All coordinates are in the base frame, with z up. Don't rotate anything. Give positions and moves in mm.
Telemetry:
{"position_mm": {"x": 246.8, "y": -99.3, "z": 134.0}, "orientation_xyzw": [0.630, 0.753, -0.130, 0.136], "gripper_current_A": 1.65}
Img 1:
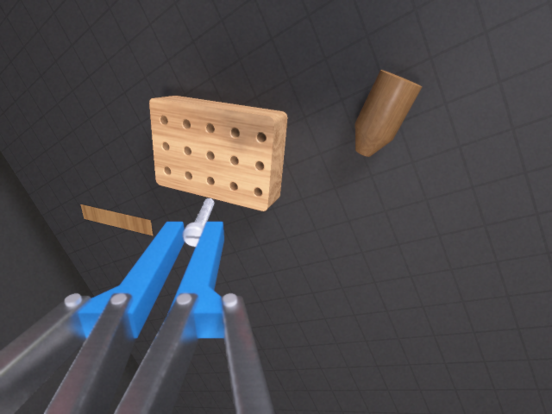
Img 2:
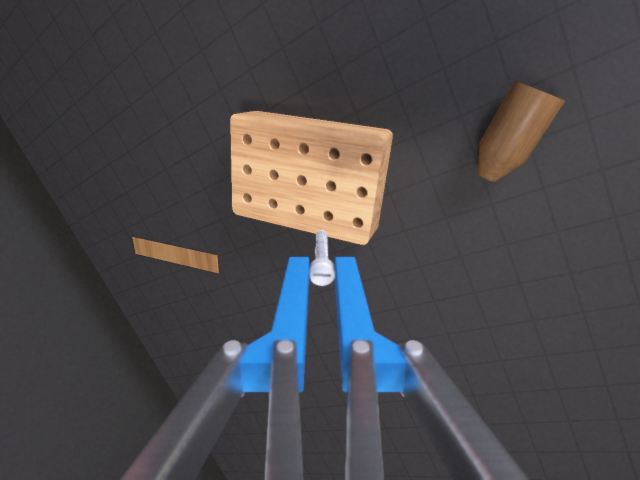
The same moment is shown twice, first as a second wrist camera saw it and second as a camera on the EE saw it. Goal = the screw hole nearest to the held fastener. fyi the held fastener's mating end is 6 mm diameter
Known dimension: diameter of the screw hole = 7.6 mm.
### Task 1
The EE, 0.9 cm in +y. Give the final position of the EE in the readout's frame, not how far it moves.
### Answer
{"x": 246.8, "y": -90.3, "z": 134.0}
